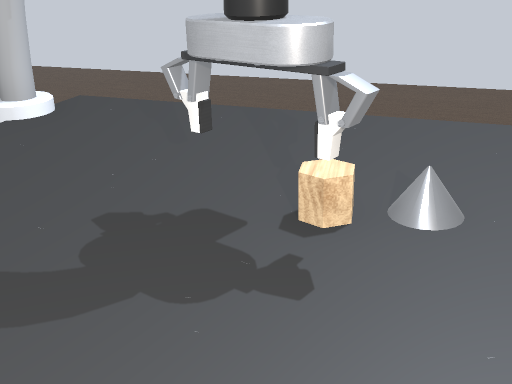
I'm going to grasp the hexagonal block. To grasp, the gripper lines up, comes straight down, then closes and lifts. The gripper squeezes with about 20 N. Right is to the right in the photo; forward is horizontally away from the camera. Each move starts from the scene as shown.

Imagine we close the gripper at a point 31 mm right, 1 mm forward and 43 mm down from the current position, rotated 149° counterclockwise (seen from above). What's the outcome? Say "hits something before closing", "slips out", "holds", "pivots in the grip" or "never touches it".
slips out

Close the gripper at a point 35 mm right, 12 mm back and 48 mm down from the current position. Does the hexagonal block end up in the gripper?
No

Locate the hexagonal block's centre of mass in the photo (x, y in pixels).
(326, 192)

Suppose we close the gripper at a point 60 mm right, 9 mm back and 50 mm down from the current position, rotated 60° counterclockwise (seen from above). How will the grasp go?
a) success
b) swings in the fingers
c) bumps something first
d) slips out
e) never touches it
c

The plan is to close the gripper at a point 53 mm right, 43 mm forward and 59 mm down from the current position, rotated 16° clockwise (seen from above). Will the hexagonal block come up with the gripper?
No.

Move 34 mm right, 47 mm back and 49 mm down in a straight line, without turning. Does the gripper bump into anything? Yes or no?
No
